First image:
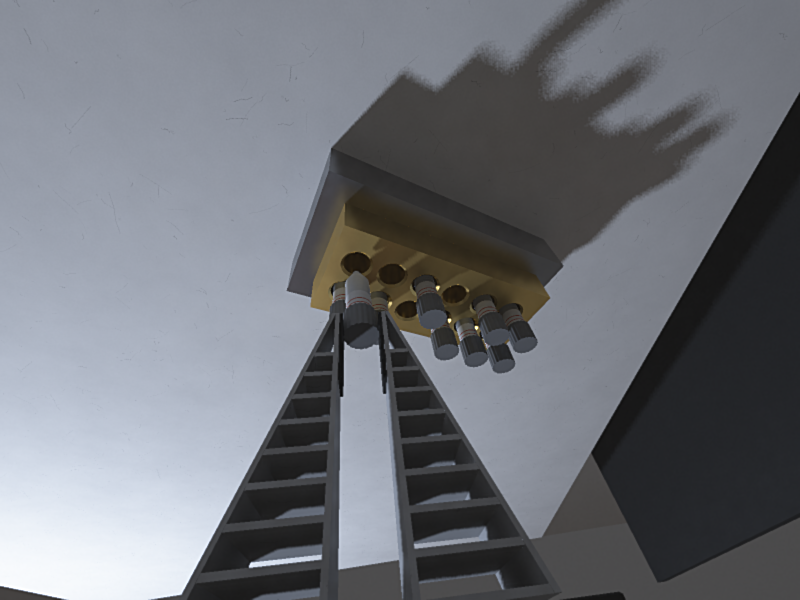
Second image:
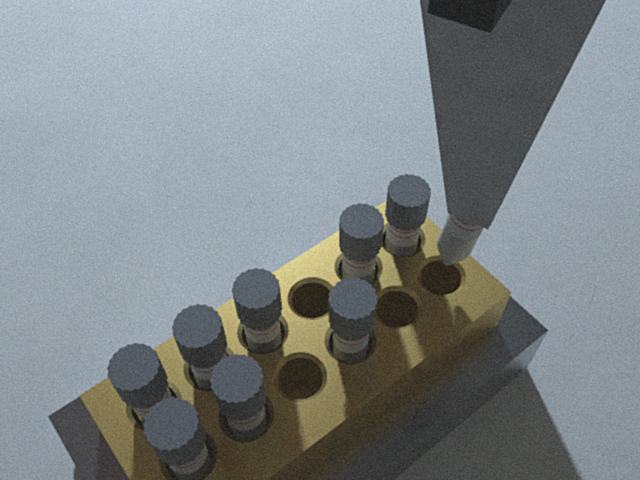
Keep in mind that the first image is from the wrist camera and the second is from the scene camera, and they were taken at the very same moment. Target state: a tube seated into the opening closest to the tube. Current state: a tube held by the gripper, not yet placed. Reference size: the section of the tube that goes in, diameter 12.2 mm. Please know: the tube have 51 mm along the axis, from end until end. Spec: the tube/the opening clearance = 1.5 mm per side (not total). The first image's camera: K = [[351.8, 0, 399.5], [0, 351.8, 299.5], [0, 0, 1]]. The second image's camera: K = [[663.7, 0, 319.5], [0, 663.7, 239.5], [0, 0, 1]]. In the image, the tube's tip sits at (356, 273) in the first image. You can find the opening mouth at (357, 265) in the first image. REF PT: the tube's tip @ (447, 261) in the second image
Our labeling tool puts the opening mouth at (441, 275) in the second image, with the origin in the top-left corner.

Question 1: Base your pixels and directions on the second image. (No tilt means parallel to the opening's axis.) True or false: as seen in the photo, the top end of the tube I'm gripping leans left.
False
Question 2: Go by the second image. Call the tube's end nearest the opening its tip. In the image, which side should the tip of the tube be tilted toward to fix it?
Right
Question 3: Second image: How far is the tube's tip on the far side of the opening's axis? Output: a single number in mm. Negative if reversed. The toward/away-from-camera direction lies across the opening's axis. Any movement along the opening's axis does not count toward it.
0.4
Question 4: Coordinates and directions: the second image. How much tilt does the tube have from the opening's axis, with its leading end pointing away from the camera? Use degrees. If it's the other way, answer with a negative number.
3.1
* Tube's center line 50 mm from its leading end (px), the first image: (361, 335)
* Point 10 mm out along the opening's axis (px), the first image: (357, 276)
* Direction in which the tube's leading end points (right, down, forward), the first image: [-0.15, -0.59, 0.80]
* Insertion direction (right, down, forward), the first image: [-0.11, -0.67, 0.74]
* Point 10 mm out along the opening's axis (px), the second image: (445, 260)
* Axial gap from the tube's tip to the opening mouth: 8.6 mm
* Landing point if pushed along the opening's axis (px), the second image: (443, 274)
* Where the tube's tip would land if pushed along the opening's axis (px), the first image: (355, 264)
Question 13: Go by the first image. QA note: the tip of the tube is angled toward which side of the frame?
Left
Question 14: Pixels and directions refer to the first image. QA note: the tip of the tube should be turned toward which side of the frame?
Right
